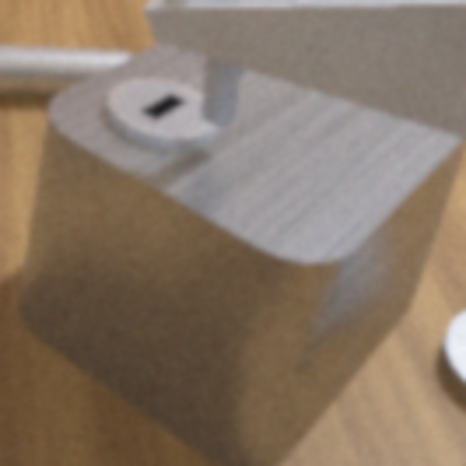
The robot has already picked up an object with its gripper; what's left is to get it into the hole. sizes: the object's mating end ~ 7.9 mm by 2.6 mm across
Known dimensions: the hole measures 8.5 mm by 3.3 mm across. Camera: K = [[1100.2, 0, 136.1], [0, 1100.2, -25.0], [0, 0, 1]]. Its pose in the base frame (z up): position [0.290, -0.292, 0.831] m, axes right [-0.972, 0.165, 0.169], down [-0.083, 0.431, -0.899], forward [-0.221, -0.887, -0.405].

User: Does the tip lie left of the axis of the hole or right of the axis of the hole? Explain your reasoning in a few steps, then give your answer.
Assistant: Tip at (222, 123), hole at (163, 107)
Gap along the axis ≈ 2.3 mm
Pushed straight in, it lands at (218, 136)
Its miss has a component of 60.2 px right
Scale that way ≈ 6.65 px/mm
Offset = 60.2 / 6.65 = 9.1 mm
So: right
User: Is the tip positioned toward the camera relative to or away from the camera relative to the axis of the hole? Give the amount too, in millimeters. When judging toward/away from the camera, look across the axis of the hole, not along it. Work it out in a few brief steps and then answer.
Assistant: Tip at (222, 123), hole at (163, 107)
Gap along the axis ≈ 2.3 mm
Pushed straight in, it lands at (218, 136)
Its miss has a component of 16.1 px toward the camera
Scale that way ≈ 3.41 px/mm
Offset = 16.1 / 3.41 = 4.7 mm
So: toward, 4.7 mm
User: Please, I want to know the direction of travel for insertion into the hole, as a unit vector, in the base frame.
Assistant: [0.00, 0.00, -1.00]
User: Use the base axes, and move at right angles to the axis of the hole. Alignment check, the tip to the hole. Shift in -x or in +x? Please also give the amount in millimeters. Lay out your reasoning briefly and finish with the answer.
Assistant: Move right ≈ -9.1 mm, along [-0.95, 0.32, 0.00]
Move away from the camera ≈ 4.7 mm, along [-0.32, -0.95, 0.00]
x: -9.1 × -0.95 + 4.7 × -0.32 = 7.1 mm
So: +x, 7.1 mm
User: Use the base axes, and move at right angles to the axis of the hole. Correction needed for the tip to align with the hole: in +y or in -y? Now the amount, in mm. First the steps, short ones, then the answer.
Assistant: Move right ≈ -9.1 mm, along [-0.95, 0.32, 0.00]
Move away from the camera ≈ 4.7 mm, along [-0.32, -0.95, 0.00]
y: -9.1 × 0.32 + 4.7 × -0.95 = -7.4 mm
So: -y, 7.4 mm
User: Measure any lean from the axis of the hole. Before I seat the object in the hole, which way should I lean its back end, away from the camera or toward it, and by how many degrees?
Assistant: Away from the camera, by 13 degrees.
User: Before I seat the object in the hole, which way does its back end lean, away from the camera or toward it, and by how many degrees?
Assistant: Toward the camera, by 13 degrees.
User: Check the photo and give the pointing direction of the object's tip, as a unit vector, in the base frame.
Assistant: [-0.17, -0.18, -0.97]
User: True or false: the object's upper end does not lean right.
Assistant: true
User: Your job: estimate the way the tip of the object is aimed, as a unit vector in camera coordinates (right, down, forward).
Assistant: [-0.03, 0.81, 0.59]
